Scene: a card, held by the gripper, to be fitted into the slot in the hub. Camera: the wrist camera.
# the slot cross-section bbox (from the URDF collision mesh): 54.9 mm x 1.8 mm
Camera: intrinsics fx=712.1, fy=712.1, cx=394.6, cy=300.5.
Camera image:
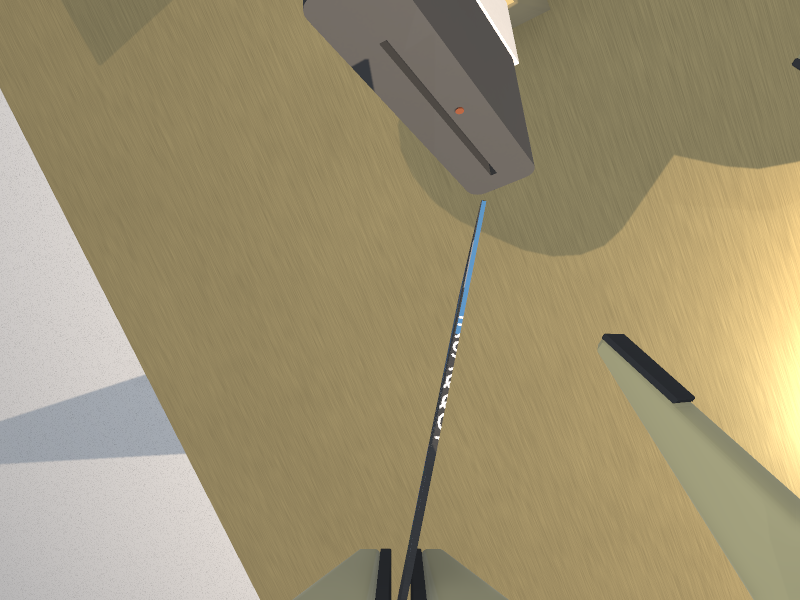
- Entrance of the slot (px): (445, 116)
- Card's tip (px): (470, 256)
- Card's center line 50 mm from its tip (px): (420, 505)
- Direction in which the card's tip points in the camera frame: [0.21, -0.94, 0.28]
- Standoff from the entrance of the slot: 40.8 mm
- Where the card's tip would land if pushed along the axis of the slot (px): (449, 104)

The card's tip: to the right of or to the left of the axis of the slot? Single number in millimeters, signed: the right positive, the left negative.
1.2

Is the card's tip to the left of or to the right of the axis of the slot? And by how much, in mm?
Right, 1.2 mm

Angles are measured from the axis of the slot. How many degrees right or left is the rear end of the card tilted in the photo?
18° left.

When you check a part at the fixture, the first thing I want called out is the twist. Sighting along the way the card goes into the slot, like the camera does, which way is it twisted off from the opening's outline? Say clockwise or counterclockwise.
clockwise

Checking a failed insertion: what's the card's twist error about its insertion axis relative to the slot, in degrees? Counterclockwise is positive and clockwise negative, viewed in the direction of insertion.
-31°

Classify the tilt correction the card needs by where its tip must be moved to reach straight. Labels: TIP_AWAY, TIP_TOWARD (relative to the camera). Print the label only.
TIP_AWAY

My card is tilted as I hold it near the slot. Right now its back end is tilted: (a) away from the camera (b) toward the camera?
a

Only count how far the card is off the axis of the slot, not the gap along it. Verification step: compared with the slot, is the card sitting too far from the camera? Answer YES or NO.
NO

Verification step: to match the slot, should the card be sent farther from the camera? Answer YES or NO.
YES
